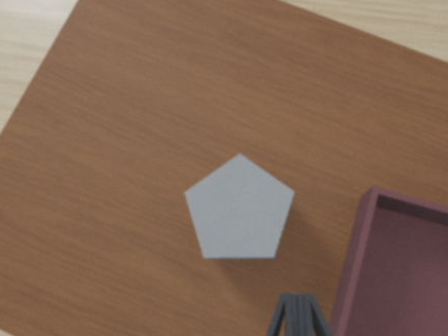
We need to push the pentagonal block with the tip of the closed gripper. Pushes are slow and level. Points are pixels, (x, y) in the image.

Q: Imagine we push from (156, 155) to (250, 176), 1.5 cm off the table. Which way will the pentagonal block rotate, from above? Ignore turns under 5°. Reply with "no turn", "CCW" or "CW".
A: CW
